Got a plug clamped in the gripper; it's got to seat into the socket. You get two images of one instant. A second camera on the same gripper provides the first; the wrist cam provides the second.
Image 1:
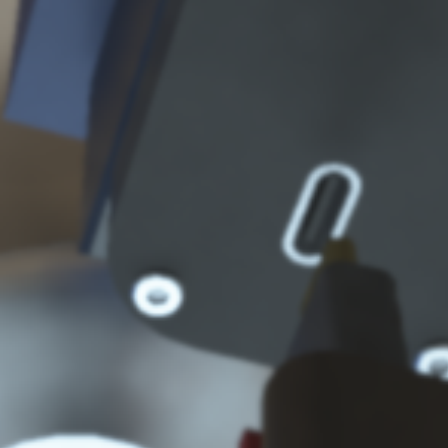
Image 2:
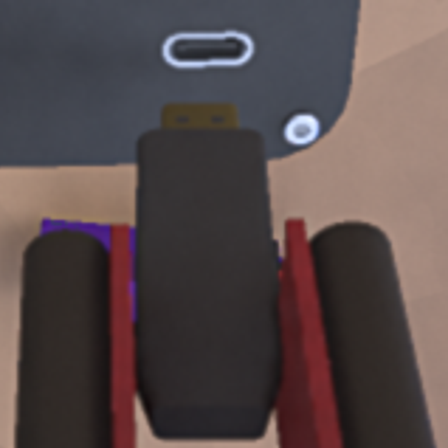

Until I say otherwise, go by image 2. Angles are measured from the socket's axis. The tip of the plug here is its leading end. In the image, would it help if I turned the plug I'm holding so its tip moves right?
No

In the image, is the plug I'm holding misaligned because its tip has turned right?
Yes

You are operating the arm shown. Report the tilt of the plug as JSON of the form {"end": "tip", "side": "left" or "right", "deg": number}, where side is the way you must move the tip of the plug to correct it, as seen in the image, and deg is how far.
{"end": "tip", "side": "left", "deg": 2}

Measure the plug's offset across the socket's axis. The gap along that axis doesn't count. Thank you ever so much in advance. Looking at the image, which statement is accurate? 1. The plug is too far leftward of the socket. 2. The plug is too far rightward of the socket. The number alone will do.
1

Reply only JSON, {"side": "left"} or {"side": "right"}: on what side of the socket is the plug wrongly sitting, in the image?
{"side": "left"}

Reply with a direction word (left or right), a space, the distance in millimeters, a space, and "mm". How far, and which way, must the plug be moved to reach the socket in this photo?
right 2 mm
